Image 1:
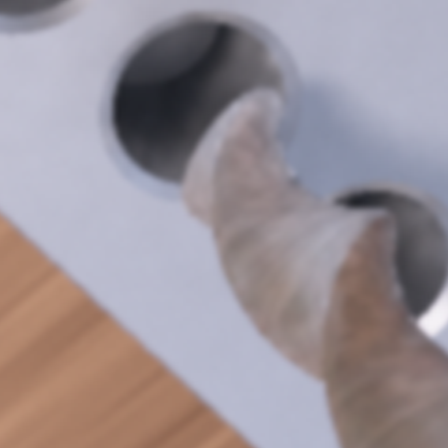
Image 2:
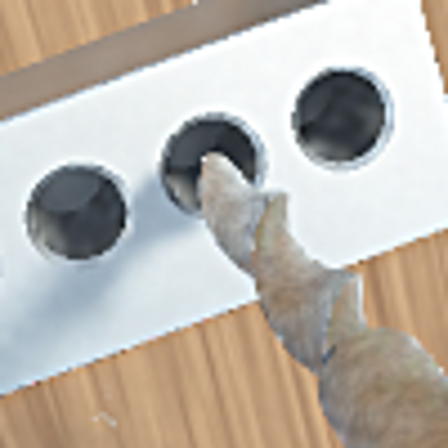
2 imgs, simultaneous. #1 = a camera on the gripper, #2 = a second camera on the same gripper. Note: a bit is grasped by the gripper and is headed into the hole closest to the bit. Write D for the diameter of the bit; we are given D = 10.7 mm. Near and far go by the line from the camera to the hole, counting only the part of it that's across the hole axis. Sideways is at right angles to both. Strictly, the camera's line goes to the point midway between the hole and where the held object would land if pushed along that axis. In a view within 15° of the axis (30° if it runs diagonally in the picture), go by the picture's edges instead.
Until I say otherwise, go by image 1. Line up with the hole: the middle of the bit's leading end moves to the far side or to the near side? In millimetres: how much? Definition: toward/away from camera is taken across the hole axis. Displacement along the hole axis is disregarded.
0.2 mm to the near side
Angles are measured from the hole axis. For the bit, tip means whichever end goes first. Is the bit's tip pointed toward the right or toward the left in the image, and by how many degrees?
Toward the left, 3°
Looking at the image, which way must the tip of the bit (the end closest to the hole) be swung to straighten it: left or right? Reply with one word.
right
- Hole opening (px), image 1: (200, 108)
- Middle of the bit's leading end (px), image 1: (231, 152)
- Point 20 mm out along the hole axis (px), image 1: (254, 202)
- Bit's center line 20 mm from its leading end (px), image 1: (305, 248)
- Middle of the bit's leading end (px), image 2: (228, 187)
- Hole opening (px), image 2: (214, 166)
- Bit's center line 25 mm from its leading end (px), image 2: (278, 252)
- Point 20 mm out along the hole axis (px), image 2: (248, 204)
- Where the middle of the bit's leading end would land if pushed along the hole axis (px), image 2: (212, 169)
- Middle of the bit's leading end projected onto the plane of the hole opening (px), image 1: (206, 109)
